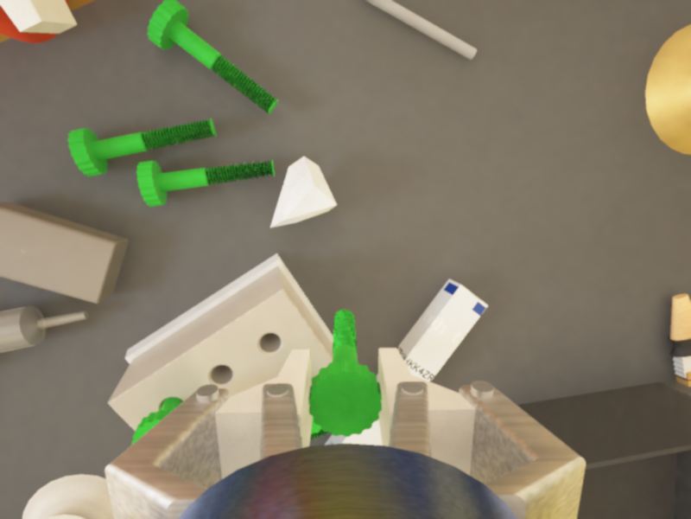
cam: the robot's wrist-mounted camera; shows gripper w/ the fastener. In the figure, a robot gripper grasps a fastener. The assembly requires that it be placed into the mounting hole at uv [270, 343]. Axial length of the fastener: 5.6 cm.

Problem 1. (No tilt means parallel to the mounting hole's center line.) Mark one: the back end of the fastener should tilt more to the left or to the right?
right
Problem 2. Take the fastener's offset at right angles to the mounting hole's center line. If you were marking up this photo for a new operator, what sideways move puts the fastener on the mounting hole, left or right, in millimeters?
Left, 30.5 mm
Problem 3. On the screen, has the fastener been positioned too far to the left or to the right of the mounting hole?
It has been positioned too far to the right.
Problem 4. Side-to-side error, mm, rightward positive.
30.5 mm
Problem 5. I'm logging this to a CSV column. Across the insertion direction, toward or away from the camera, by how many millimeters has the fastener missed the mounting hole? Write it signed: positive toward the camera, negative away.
5.6
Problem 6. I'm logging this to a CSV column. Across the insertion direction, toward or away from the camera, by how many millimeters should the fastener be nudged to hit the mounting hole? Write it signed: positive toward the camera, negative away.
-5.6
